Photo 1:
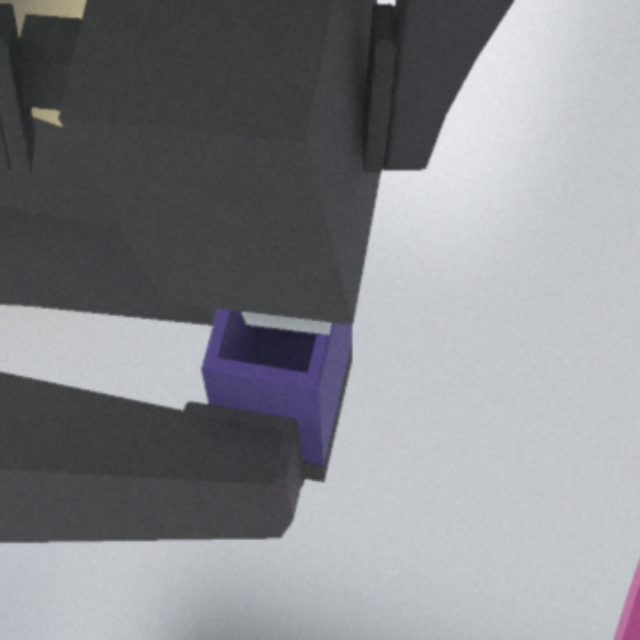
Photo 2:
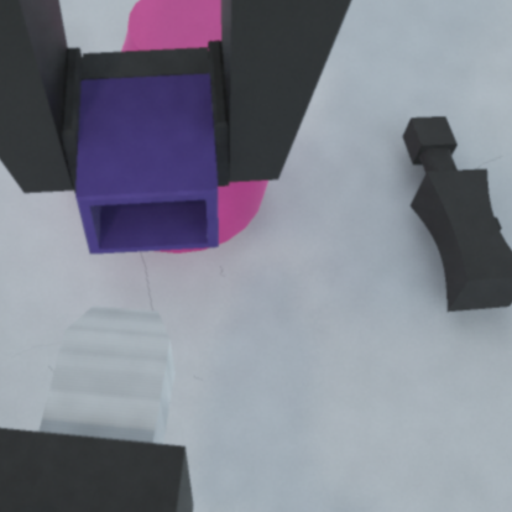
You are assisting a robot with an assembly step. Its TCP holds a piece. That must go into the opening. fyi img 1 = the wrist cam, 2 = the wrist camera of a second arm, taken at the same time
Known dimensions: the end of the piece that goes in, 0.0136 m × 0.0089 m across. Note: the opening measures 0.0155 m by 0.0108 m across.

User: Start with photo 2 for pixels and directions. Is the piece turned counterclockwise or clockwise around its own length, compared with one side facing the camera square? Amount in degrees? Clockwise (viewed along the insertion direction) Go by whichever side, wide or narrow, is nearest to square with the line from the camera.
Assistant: counterclockwise, 12 deg
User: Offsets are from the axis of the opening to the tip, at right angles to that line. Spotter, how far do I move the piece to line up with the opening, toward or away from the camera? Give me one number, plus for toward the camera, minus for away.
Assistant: +5.0 mm
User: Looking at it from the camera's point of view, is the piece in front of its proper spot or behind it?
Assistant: behind
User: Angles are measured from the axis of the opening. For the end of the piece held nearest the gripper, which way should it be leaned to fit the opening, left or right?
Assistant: right
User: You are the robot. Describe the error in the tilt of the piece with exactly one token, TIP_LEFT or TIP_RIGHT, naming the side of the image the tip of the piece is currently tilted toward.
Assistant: TIP_RIGHT
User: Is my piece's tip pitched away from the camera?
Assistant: Yes.
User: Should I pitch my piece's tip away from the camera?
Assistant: No.
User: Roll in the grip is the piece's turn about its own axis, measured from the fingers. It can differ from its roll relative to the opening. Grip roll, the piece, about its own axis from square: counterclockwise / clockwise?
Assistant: clockwise
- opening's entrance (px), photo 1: (276, 308)
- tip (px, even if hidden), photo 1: (305, 287)
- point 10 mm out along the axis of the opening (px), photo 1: (271, 262)
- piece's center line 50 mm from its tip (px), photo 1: (224, 38)
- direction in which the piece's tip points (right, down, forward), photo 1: [0.16, 0.25, 0.96]
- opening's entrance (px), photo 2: (150, 225)
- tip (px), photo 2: (127, 319)
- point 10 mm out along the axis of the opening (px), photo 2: (151, 288)
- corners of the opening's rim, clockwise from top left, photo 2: (89, 205), (206, 199), (207, 243), (99, 249)
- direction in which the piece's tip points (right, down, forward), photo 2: [0.11, -0.76, 0.63]
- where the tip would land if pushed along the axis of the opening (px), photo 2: (128, 245)
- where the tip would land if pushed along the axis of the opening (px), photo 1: (309, 341)
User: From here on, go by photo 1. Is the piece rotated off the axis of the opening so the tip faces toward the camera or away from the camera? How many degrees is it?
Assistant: away, 8 deg
